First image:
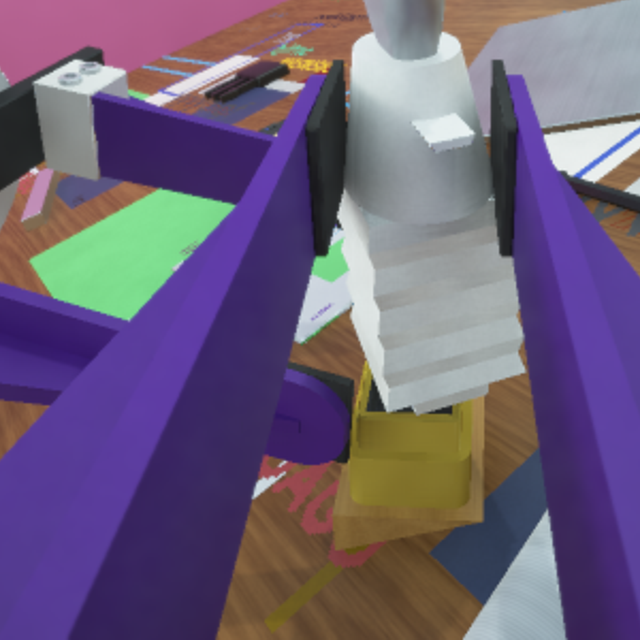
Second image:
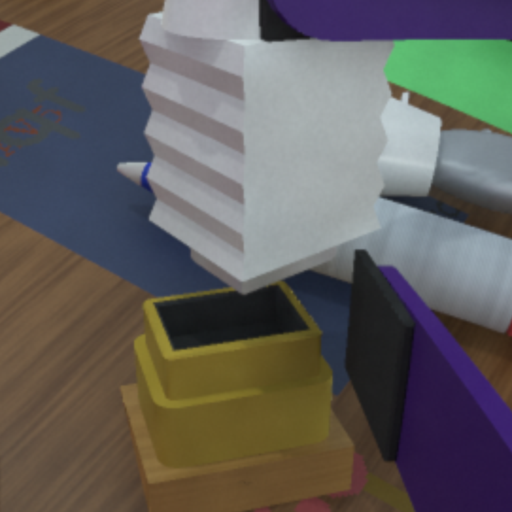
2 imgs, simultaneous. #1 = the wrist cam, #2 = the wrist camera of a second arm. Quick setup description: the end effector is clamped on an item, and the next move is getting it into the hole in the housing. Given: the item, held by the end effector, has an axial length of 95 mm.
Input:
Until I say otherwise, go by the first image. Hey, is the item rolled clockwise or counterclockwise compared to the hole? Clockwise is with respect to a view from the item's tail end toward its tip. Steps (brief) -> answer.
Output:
Across its tip, its midline runs from [402, 381] to [468, 362]
Matched to the hole, that would run from [400, 372] to [470, 371]
So it's rolled about 21° counterclockwise
=> Counterclockwise

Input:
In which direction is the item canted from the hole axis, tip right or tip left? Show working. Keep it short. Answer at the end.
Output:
Tip at [435, 372]
50 mm back along its center line: [412, 120]
If it were straight, that would be at [434, 119]
The difference has a component of 21.5 px left
At about 6.32 px/mm, that's 21.5 / 6.32 = 3.4 mm
Its tail end leans asin(3.4 / 50) = 4° that way, so its tip points right
=> Right

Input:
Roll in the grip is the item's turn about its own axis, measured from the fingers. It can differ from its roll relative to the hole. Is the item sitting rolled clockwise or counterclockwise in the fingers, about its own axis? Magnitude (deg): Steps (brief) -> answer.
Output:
Across its tip, its midline runs from [402, 381] to [468, 362]
Square in the fingers, that would run from [400, 373] to [470, 370]
So it's rolled about 19° counterclockwise
=> 19 degrees counterclockwise

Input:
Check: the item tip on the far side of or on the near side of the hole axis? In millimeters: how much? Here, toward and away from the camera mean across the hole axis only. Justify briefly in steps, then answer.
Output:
The first image: tip at [435, 372], hole at [413, 372]
The second image: tip at [263, 260], hole at [229, 315]
Let g be the gap along the axis, d the offset away from the first image's camera, and s the offset to the right in the first image
s ≈ 4.1 mm
In the first image it looks 0.0 mm out along the axis: 0.76 g + 0.65 d - 0.01 s = 0.0
In the second image it looks 5.7 mm across the axis (right is positive): -0.94 d - 0.33 s = 5.7
Solving: g = 6.5 mm, d = -7.5 mm
=> 7.5 mm to the near side

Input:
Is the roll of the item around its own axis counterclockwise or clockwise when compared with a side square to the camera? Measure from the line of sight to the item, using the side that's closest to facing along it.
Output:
Counterclockwise
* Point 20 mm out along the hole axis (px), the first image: [412, 286]
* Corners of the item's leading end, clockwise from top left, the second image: [194, 261], [281, 230], [332, 259], [243, 295]
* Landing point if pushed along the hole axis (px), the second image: [263, 295]
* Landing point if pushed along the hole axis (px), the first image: [435, 399]
